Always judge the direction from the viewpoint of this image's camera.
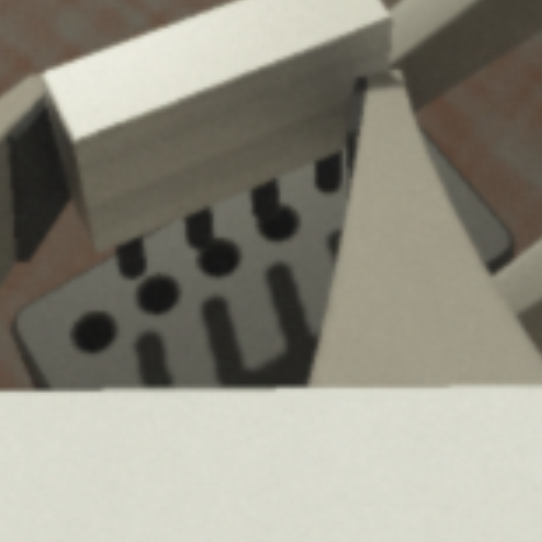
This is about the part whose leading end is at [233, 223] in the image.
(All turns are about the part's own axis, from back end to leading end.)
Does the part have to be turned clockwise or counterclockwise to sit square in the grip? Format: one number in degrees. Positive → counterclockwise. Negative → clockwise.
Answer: -29
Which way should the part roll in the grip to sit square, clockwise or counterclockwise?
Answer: clockwise
